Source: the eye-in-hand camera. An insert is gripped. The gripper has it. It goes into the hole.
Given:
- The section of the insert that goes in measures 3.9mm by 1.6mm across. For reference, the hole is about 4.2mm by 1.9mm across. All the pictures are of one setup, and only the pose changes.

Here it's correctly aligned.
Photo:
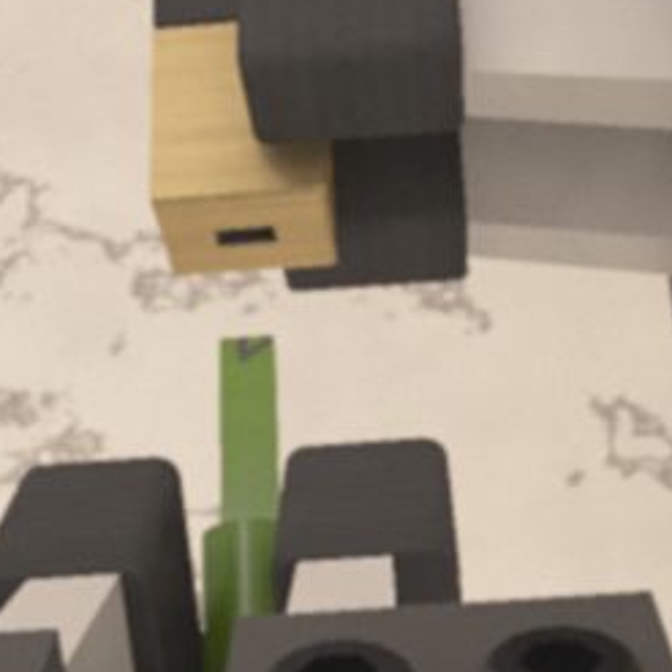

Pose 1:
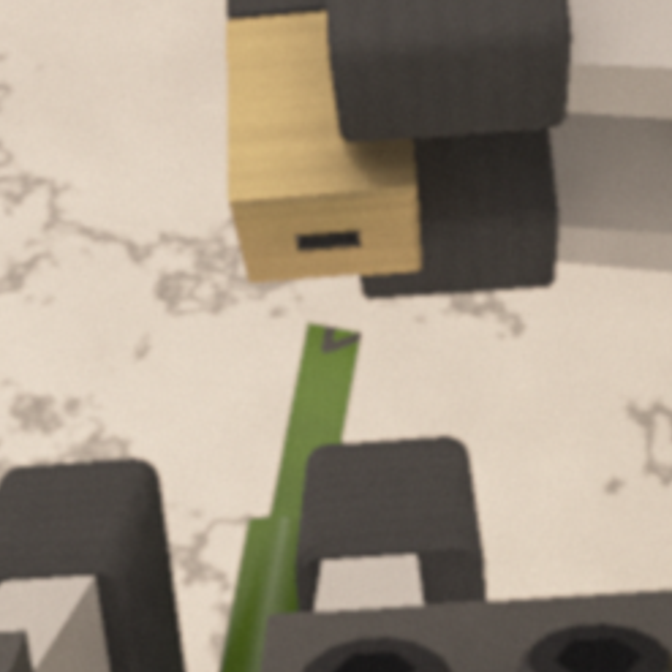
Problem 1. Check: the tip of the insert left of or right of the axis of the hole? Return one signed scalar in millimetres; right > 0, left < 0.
0

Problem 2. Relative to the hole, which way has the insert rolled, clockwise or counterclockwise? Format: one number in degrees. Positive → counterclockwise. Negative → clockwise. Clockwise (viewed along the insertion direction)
-9

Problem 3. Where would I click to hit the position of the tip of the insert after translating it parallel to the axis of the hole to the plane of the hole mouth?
(331, 271)

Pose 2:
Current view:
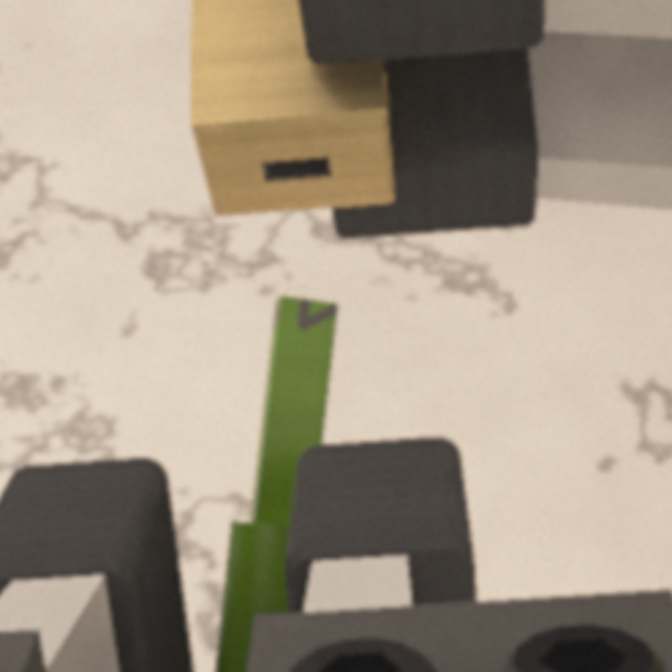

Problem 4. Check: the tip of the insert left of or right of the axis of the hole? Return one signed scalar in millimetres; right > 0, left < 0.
0

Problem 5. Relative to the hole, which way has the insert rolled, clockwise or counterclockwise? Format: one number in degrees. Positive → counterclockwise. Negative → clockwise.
-19

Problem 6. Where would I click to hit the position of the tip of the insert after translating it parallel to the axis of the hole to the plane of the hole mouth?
(303, 195)

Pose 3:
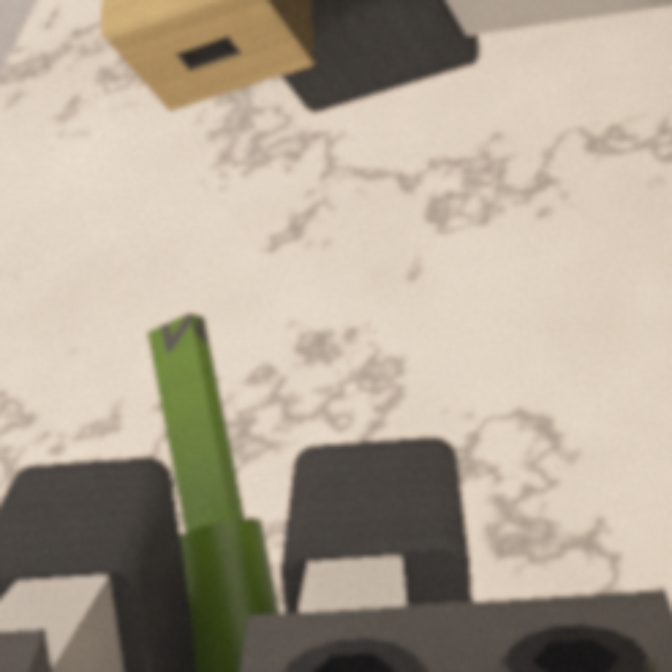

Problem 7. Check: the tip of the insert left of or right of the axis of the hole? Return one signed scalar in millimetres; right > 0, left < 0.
-2

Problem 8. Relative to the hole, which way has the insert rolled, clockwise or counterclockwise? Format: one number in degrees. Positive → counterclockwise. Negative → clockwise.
11

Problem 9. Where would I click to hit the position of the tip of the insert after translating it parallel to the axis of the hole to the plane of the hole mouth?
(177, 65)

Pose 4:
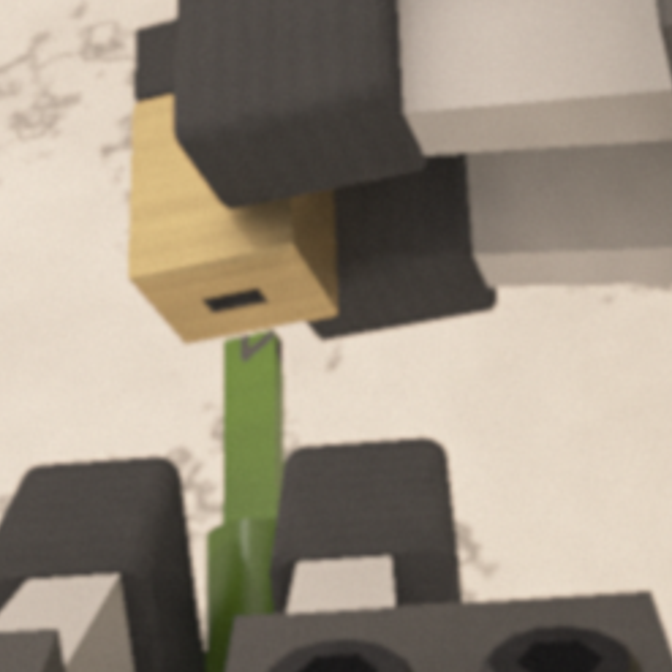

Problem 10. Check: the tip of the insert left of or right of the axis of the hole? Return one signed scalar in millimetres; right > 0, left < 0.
1

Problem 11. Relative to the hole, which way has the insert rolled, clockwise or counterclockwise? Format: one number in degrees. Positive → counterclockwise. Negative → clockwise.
3

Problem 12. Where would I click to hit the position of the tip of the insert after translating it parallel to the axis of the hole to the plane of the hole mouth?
(252, 288)

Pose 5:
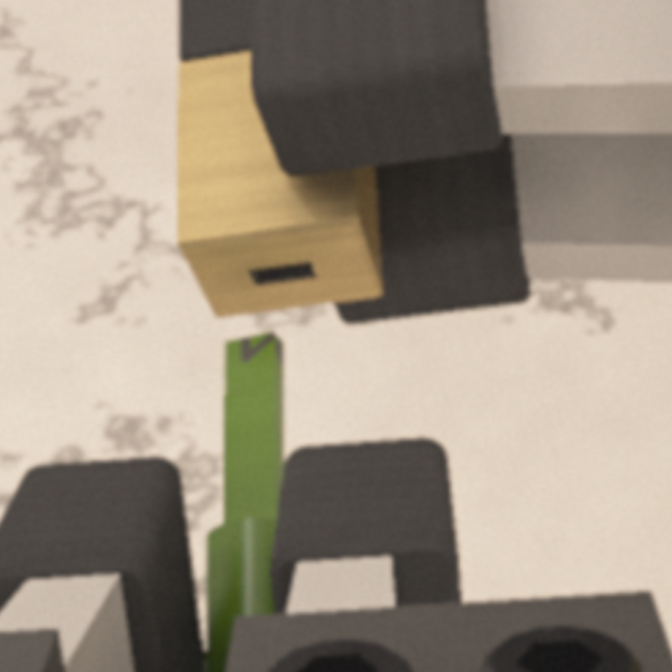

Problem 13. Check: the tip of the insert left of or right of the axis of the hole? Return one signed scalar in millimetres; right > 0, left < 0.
-2

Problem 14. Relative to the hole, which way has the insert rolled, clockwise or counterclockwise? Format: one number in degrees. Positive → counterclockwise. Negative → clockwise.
10

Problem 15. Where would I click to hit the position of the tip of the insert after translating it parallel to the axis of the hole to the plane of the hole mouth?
(253, 300)

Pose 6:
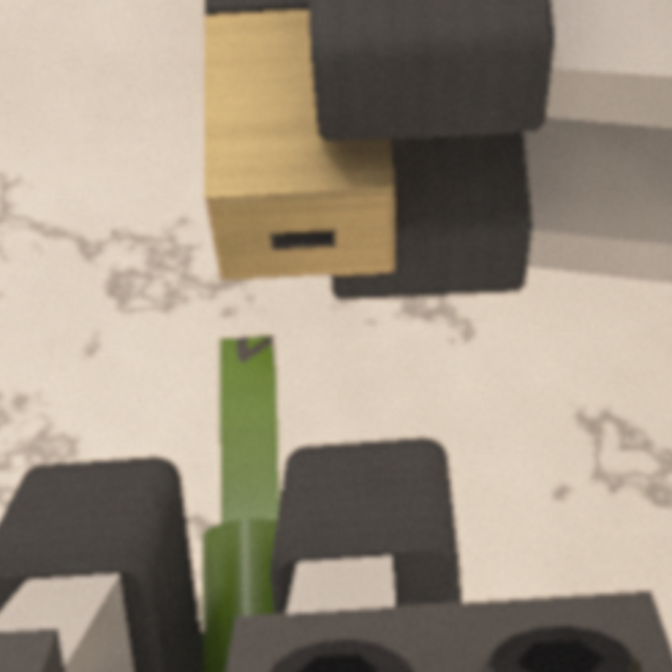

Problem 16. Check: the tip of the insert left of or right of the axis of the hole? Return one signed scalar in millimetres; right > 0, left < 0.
-4

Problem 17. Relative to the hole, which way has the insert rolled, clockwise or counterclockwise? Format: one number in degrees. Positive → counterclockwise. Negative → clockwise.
2

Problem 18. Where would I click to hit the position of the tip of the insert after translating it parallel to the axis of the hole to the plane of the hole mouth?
(247, 291)

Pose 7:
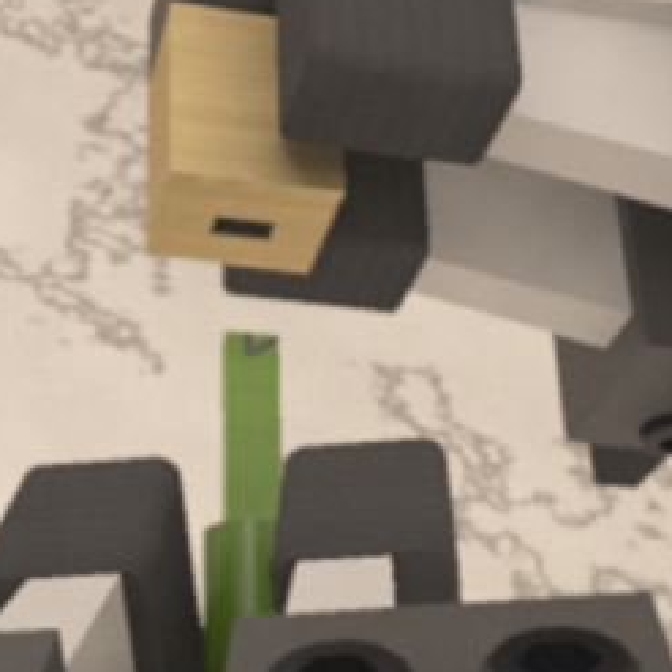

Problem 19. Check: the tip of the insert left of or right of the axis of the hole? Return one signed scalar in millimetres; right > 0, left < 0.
0

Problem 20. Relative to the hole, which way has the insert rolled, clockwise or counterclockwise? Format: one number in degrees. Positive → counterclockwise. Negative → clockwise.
2

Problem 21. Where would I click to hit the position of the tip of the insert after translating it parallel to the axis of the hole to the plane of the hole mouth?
(247, 241)
